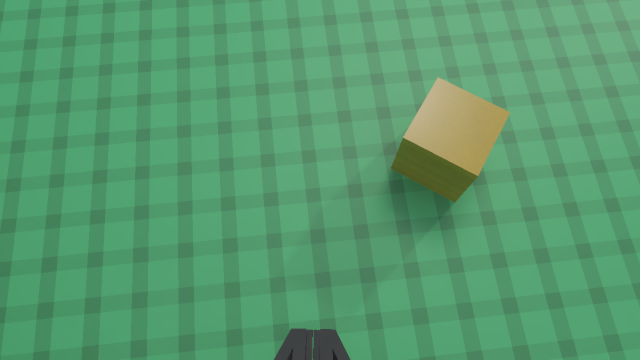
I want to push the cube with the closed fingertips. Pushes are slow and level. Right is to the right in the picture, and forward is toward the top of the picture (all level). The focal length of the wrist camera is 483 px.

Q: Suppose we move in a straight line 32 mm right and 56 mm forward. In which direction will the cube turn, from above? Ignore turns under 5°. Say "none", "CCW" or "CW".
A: CW

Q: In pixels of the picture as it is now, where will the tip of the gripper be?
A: (418, 146)

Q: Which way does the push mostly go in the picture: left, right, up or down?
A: up

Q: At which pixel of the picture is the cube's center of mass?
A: (446, 142)
